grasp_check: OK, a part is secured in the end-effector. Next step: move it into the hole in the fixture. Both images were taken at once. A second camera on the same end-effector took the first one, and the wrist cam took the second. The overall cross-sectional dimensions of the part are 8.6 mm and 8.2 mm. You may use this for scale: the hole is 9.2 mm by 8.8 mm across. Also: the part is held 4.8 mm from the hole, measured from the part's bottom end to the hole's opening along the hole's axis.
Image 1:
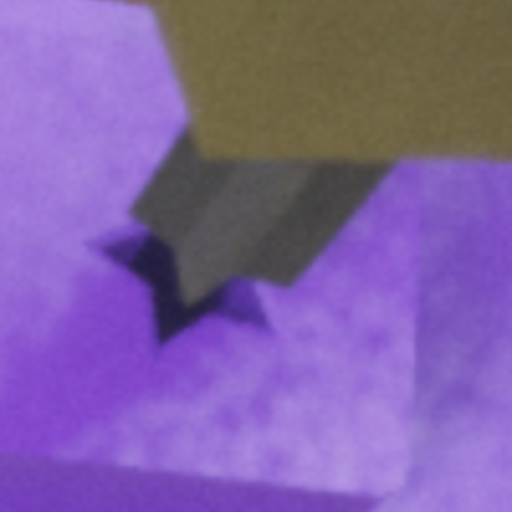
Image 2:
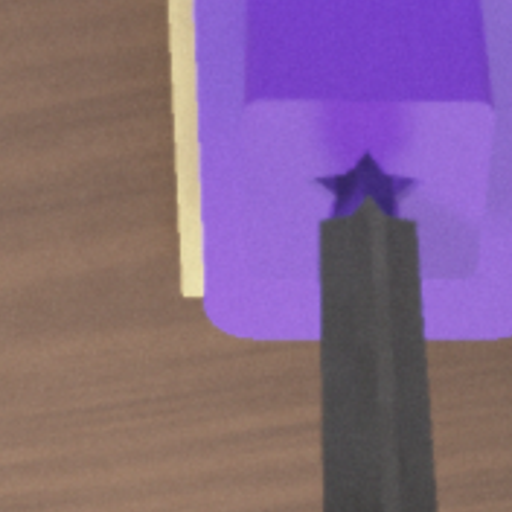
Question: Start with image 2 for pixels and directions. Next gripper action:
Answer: It's lined up and straight, so push it straight in.
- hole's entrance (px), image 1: [198, 259]
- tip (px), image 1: [219, 227]
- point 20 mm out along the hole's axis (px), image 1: [310, 110]
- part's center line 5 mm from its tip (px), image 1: [246, 191]
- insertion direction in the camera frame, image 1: [-0.40, 0.34, 0.85]
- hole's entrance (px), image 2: [365, 194]
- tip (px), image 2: [367, 231]
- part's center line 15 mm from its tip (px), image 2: [372, 362]
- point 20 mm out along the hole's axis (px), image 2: [373, 366]
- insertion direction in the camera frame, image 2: [-0.03, -0.70, 0.72]
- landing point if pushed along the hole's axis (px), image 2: [365, 193]
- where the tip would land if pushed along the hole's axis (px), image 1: [195, 259]

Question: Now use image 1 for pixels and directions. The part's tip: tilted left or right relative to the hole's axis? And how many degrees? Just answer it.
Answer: 0.0°
